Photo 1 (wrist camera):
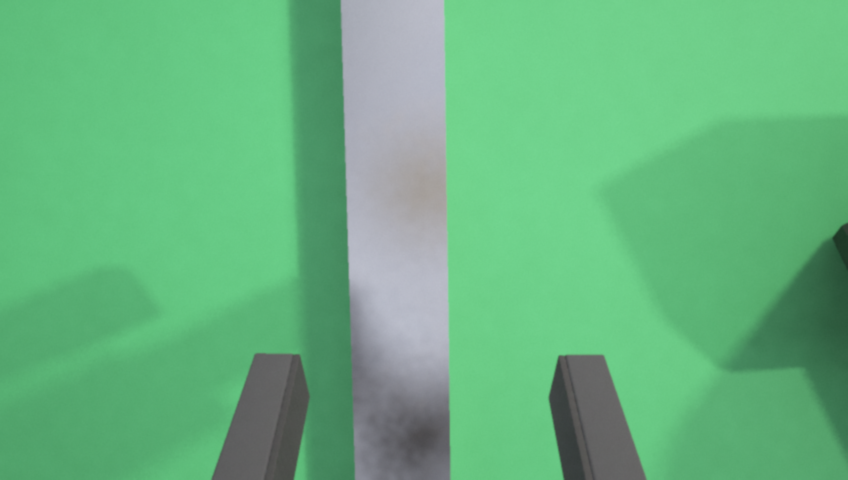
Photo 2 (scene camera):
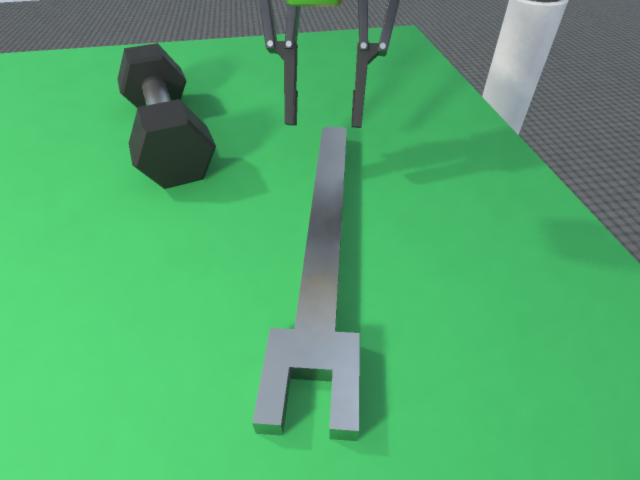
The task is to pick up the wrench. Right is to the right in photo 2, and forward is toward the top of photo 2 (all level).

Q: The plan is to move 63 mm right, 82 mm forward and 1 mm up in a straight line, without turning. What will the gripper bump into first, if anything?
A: Nothing
